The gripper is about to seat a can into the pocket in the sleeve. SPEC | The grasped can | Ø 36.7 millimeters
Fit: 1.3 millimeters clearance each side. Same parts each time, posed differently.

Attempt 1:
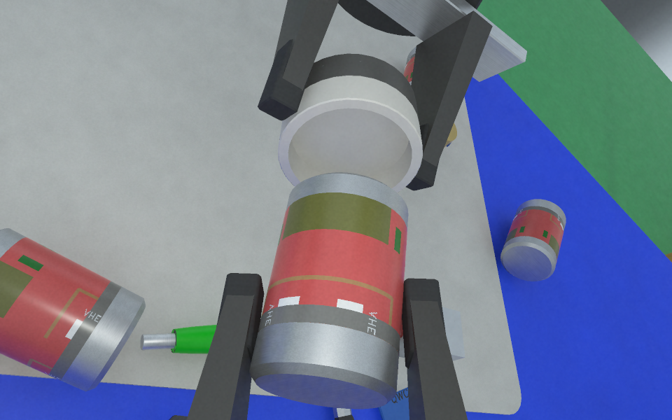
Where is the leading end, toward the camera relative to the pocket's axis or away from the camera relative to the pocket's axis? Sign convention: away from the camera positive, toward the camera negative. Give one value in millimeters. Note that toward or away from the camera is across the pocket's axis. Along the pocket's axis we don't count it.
5.7
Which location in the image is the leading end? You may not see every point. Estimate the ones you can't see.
(348, 204)
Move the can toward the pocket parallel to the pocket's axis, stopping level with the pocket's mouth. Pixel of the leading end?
(348, 171)

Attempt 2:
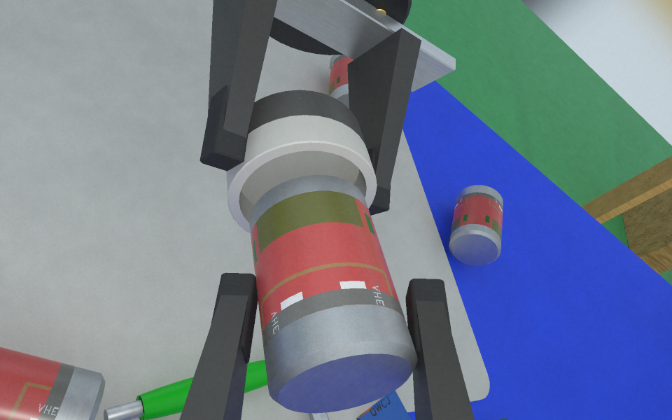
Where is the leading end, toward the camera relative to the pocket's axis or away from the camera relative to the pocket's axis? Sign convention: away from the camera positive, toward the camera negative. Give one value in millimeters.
4.9
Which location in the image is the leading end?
(307, 212)
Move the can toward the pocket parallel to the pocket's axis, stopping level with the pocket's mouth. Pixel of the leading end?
(307, 208)
